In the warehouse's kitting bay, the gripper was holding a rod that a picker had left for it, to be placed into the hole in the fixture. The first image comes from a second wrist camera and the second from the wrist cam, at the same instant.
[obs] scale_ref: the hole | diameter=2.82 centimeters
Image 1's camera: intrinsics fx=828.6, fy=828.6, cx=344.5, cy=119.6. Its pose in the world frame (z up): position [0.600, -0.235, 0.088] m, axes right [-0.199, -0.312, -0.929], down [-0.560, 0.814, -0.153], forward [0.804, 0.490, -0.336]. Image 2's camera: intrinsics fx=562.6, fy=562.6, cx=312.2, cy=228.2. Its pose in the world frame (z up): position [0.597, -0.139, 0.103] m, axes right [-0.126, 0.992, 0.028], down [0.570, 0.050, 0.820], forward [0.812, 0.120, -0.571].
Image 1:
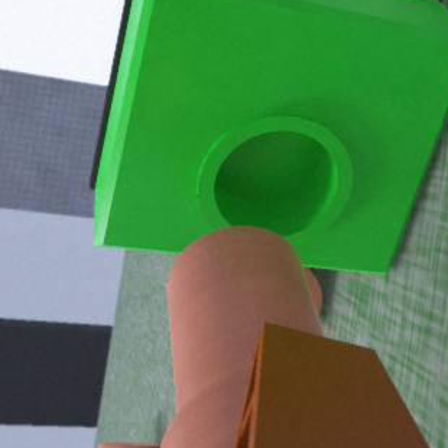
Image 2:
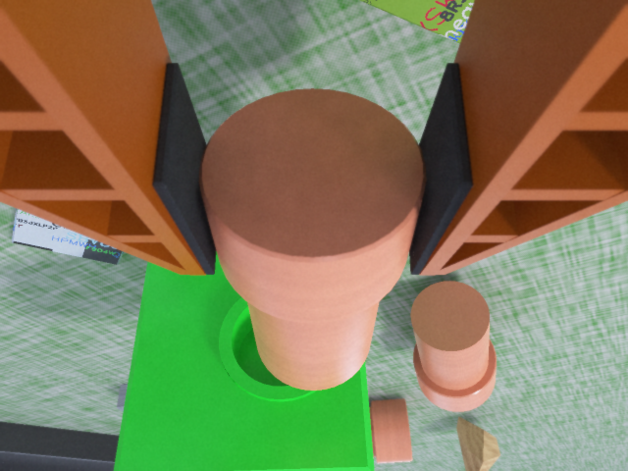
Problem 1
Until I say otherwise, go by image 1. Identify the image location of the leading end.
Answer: (236, 282)
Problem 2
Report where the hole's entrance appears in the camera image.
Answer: (276, 186)
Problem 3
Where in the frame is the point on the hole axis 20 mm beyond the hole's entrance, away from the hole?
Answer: (293, 237)
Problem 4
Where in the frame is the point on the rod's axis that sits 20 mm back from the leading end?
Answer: (249, 352)
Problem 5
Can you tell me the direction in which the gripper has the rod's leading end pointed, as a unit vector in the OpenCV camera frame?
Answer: [-0.23, -0.45, 0.86]
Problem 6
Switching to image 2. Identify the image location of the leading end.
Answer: (313, 333)
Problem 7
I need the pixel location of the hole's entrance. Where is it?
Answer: (281, 337)
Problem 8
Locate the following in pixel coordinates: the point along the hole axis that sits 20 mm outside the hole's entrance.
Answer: (277, 304)
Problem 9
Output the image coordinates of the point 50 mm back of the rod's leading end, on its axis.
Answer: (312, 205)
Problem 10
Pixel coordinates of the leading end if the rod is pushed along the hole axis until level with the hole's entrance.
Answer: (313, 372)
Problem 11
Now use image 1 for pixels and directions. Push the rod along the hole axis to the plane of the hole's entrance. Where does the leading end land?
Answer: (222, 213)
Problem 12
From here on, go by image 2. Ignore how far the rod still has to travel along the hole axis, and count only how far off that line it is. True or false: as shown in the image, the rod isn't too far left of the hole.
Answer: True
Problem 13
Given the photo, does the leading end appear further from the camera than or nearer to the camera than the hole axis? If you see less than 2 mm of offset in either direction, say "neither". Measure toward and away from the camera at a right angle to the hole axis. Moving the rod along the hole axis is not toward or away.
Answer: Nearer
